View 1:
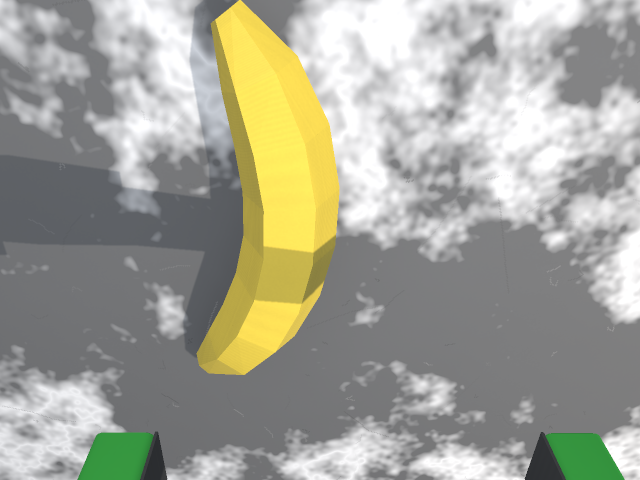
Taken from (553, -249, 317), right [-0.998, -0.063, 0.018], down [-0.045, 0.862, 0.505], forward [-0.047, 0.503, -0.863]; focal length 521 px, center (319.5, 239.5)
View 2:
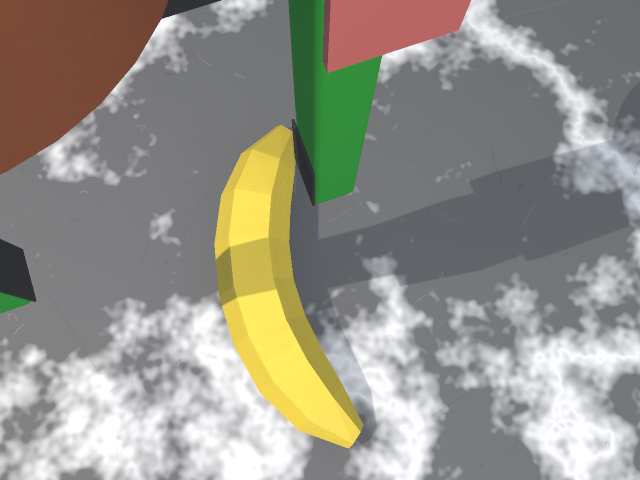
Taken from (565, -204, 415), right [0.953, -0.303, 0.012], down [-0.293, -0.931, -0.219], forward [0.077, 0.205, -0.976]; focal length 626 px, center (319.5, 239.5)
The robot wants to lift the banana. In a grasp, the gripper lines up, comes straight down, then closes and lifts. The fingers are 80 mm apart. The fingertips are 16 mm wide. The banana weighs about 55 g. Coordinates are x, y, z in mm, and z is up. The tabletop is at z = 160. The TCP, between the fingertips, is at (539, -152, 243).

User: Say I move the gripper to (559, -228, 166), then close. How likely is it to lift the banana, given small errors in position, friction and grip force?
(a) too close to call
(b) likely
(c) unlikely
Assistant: a

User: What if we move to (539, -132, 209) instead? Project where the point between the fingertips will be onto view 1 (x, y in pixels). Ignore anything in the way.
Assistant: (335, 398)

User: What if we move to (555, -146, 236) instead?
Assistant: (274, 442)

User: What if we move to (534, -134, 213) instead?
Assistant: (354, 405)
